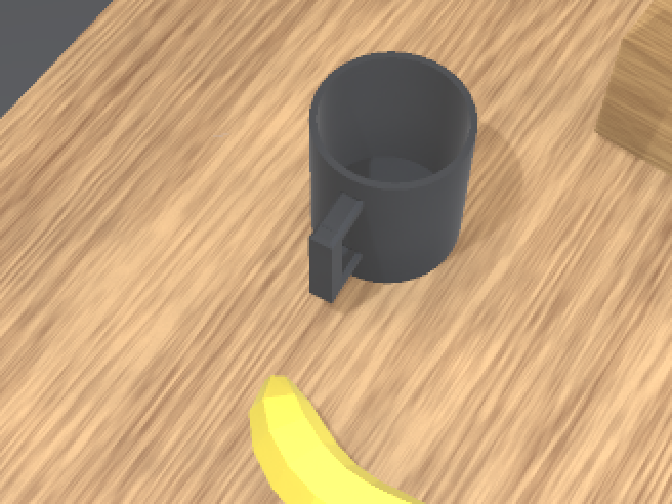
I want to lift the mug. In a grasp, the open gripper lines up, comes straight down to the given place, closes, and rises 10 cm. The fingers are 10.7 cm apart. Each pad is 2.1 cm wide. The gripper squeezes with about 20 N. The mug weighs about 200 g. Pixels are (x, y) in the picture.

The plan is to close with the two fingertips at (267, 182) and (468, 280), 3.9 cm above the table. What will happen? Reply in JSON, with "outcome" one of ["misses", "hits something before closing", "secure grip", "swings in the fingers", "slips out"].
{"outcome": "secure grip"}
